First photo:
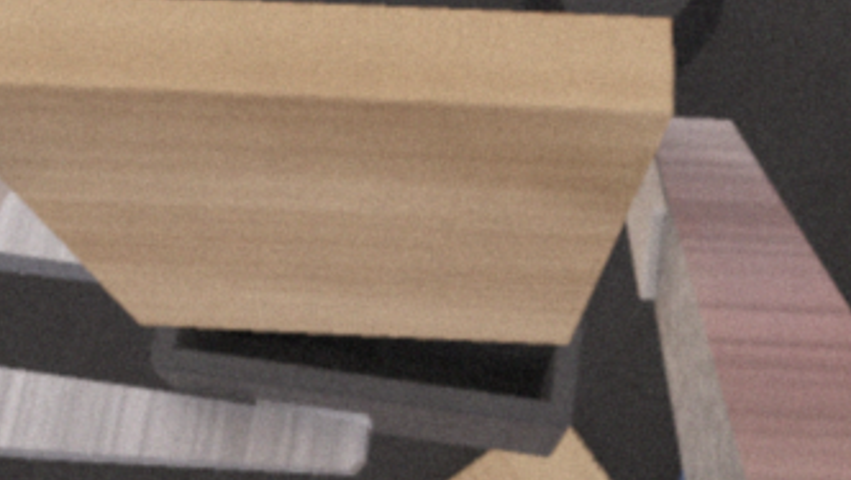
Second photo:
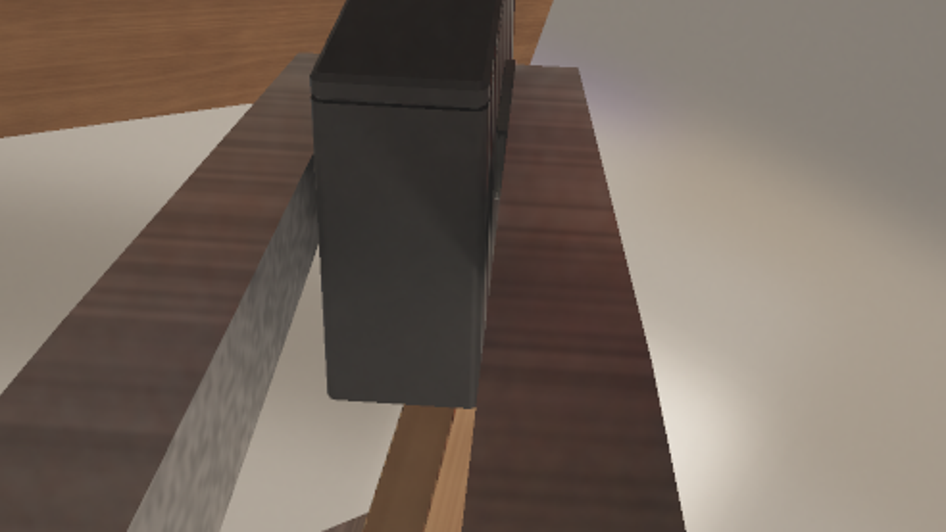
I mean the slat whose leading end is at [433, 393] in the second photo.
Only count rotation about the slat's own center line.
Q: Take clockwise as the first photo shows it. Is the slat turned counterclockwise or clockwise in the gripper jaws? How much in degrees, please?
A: 0°

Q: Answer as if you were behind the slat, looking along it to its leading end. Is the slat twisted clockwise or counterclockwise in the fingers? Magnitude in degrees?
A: 0°
